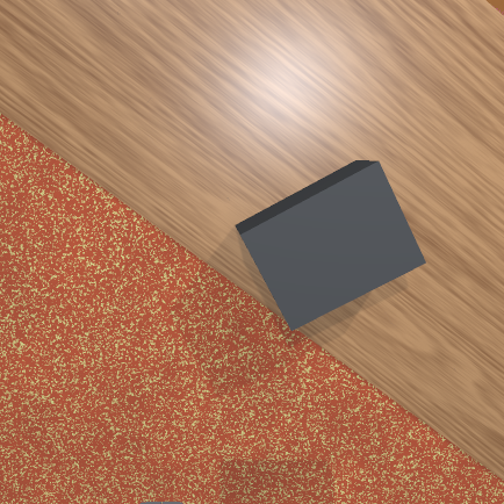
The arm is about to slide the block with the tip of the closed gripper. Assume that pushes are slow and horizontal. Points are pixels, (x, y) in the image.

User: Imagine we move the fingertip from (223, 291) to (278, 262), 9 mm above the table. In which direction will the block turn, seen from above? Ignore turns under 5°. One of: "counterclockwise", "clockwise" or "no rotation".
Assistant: no rotation
